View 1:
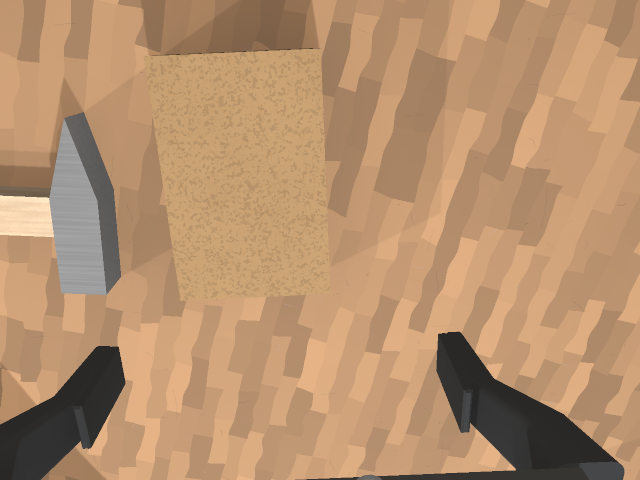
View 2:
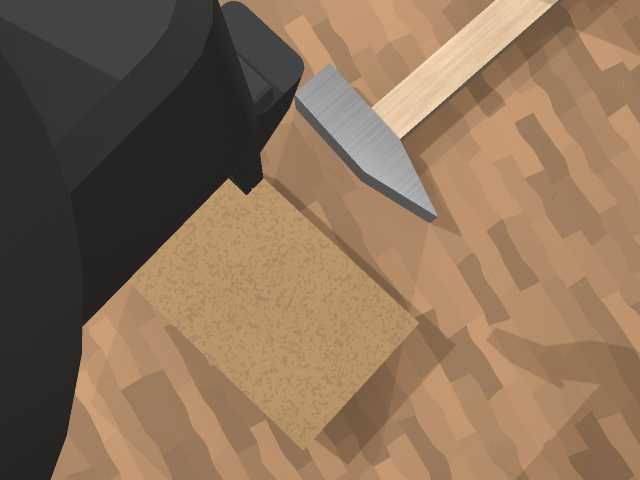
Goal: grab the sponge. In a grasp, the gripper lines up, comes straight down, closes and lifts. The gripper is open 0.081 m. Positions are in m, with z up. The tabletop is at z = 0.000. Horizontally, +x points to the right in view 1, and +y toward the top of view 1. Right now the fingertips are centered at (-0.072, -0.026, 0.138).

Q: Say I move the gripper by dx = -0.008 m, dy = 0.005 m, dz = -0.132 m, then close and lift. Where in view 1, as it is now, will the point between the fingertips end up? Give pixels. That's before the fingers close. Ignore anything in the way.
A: (276, 199)

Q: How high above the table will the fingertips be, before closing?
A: 0.006 m

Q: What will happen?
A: A finger hits the sponge on the way in.
